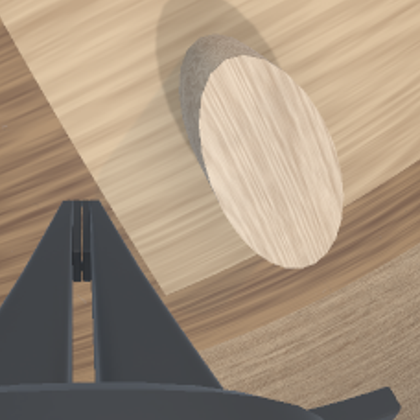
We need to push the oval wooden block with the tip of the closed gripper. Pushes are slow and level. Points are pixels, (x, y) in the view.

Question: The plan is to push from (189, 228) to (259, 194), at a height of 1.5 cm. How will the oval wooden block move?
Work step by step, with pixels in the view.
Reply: In the view, it goes mostly right.
The center of mass is at (264, 158). Projected to the push's height, it's at (260, 153).
The push's line passes below the center of mass.
Pushing right, below the center of mass, turns it counterclockwise.
Answer: It slides, and turns counterclockwise by about 25° (seen from above).
